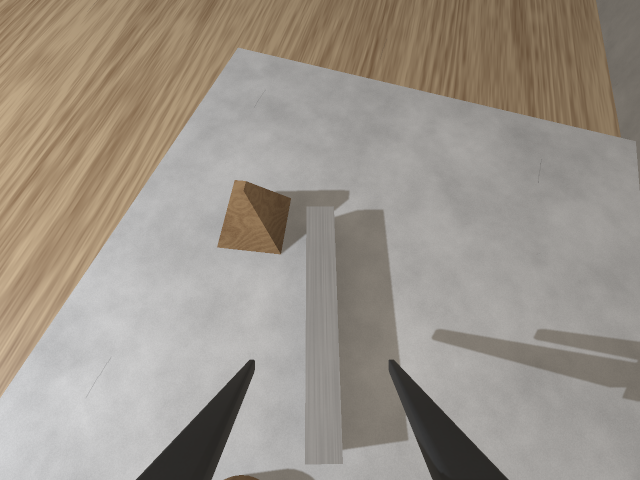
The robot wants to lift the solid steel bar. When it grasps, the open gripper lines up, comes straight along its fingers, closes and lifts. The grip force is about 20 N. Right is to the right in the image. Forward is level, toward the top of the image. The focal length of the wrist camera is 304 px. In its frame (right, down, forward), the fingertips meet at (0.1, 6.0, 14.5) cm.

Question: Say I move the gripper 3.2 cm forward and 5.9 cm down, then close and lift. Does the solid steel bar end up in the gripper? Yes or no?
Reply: Yes

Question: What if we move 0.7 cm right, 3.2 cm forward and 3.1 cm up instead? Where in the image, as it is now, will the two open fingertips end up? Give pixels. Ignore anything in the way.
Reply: (262, 282) and (412, 282)

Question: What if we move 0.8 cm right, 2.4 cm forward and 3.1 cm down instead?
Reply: (281, 323) and (387, 323)

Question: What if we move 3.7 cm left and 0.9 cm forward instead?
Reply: (180, 345) and (310, 345)

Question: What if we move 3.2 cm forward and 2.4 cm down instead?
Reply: (267, 307) and (375, 307)

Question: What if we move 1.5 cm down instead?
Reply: (260, 365) and (382, 365)

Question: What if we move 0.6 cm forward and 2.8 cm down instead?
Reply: (265, 354) and (377, 354)

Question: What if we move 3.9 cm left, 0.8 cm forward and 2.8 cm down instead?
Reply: (197, 351) and (309, 351)

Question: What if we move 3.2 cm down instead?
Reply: (266, 366) and (377, 366)
